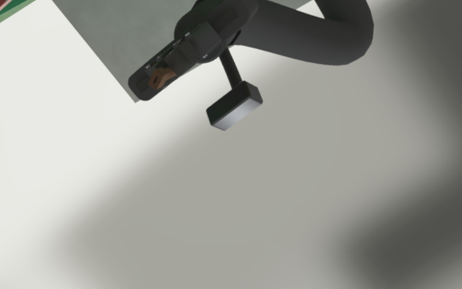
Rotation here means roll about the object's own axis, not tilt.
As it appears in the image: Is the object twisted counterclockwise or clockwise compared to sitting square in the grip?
counterclockwise
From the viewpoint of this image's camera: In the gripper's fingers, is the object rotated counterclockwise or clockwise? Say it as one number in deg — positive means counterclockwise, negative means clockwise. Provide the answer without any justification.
23.0
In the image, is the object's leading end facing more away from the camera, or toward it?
toward
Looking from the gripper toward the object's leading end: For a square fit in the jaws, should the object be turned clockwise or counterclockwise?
counterclockwise
